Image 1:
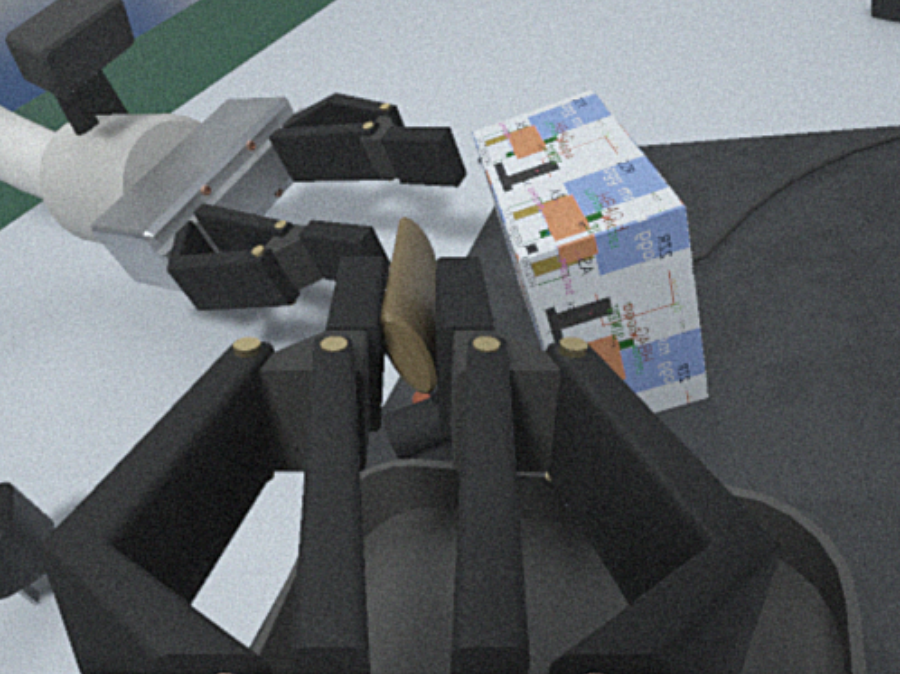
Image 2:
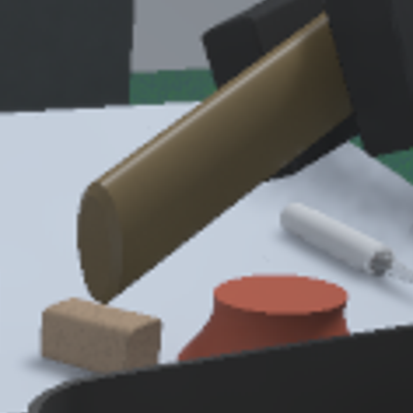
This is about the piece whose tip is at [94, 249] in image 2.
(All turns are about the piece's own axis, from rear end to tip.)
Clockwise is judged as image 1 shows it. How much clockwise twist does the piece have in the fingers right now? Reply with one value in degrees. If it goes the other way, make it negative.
-28
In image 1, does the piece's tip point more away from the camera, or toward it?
Away
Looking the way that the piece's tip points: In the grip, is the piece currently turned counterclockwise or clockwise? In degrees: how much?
Counterclockwise, 28°
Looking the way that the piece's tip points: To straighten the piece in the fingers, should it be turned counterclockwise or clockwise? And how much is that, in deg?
Clockwise, 28°
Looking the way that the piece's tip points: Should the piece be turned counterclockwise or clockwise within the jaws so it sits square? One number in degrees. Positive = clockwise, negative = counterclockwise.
28
